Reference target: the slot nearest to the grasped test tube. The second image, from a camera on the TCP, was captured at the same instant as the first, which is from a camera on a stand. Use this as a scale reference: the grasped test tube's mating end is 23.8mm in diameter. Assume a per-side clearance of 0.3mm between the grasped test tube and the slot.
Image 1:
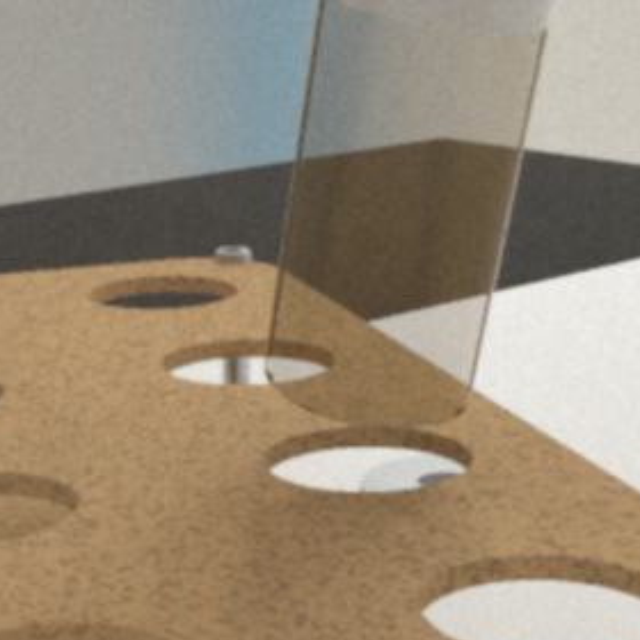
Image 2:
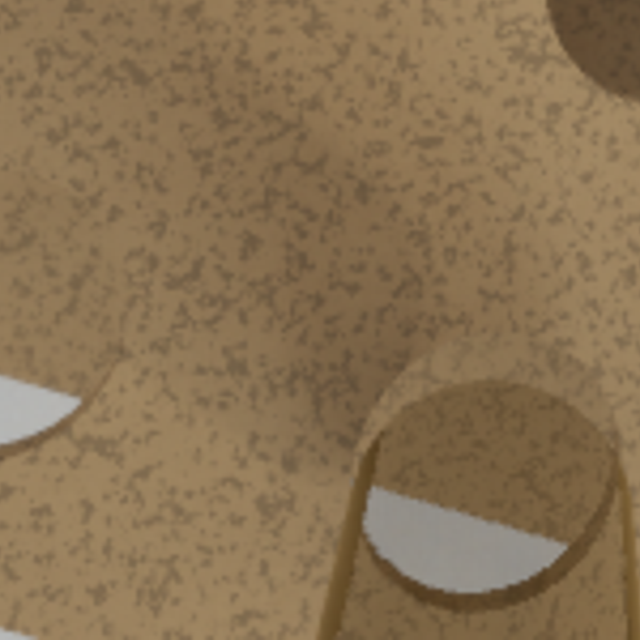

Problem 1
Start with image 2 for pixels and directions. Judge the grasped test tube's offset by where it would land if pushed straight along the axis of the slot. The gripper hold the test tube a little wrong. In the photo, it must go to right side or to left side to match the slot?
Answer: Right side
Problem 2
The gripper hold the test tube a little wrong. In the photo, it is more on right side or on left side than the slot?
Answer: Left side
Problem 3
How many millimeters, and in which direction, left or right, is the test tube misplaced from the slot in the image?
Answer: 0.7 mm, left
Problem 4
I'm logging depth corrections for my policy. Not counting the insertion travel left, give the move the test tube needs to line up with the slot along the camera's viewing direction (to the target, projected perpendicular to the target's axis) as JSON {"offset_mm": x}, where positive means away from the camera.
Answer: {"offset_mm": 1.4}
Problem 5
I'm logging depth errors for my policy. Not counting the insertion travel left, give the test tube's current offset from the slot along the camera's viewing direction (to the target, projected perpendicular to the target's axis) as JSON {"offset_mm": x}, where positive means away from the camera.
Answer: {"offset_mm": -1.4}
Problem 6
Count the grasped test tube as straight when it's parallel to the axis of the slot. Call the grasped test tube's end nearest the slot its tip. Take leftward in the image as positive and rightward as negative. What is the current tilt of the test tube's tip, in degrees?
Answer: -12°
